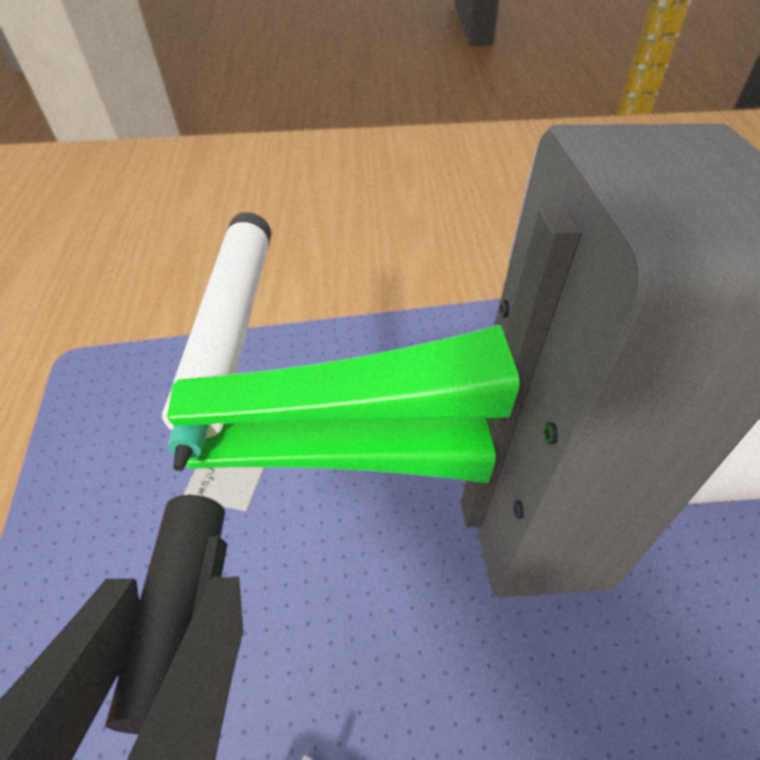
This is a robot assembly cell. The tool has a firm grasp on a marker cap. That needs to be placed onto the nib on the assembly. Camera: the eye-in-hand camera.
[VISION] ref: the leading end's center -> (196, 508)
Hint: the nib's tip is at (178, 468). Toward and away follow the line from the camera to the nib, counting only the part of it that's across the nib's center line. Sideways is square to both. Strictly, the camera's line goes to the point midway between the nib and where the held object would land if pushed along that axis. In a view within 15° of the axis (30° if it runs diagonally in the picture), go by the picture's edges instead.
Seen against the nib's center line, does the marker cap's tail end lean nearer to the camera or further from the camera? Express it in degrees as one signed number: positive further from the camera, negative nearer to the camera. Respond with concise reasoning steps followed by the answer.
Leading end at (196, 508)
30 mm back along its center line: (165, 640)
If it were straight, that would be at (161, 640)
The difference has a component of 0.5 px nearer to the camera
At about 1.59 px/mm, that's 0.5 / 1.59 = 0.3 mm
Its tail end leans asin(0.3 / 30) = 1° that way, so its leading end points further from the camera
Answer: -1

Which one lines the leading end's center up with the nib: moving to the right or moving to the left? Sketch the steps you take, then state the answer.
Leading end at (196, 508), nib at (178, 468)
Gap along the axis ≈ 8.6 mm
Pushed straight on, it lands at (204, 478)
Its miss has a component of 27.5 px to the right
Scale that way ≈ 4.21 px/mm
Offset = 27.5 / 4.21 = 6.5 mm
Answer: left

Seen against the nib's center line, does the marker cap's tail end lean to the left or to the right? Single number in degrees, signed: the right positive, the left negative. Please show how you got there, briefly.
Leading end at (196, 508)
30 mm back along its center line: (165, 640)
If it were straight, that would be at (161, 640)
The difference has a component of 3.6 px to the right
At about 5.13 px/mm, that's 3.6 / 5.13 = 0.7 mm
Its tail end leans asin(0.7 / 30) = 1° that way, so its leading end points to the left
Answer: +1

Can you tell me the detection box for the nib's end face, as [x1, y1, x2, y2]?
[172, 465, 184, 471]

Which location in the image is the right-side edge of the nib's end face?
(184, 469)

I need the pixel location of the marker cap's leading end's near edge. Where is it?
(200, 494)
